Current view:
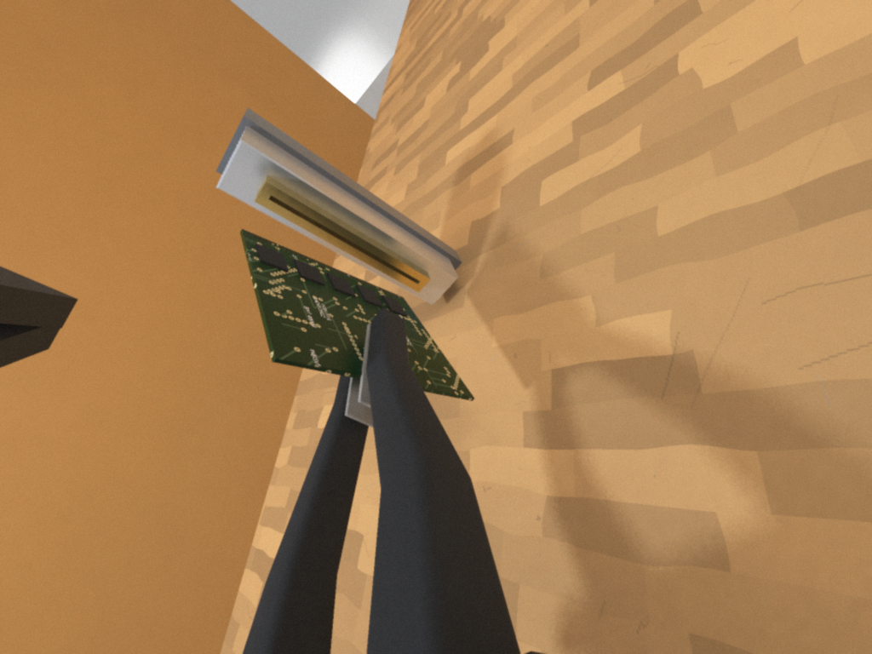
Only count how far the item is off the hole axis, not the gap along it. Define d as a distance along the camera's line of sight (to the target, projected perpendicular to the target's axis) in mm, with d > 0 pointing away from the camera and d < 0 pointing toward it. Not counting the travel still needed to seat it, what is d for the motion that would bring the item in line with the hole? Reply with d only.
-2.1

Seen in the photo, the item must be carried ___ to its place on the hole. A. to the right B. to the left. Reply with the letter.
A

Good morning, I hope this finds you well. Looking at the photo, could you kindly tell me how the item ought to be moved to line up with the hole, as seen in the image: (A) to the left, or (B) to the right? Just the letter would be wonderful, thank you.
B

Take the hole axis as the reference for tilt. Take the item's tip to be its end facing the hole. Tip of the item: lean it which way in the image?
Right

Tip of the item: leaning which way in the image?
Left

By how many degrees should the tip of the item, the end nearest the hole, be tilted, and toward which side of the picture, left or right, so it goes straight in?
12.7° to the right
